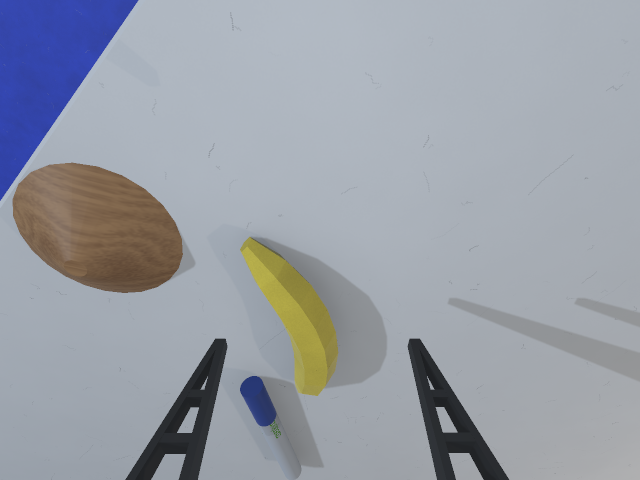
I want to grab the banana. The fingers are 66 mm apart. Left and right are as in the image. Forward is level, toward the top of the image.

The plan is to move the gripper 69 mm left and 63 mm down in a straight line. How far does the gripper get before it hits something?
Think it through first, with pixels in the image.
Path of the gripper's tip: (317, 342) to (180, 239)
Height above the table: 65 mm to 2 mm
After 74 mm, a finger hits the wooden cone at (124, 256).
Answer: About 74 mm
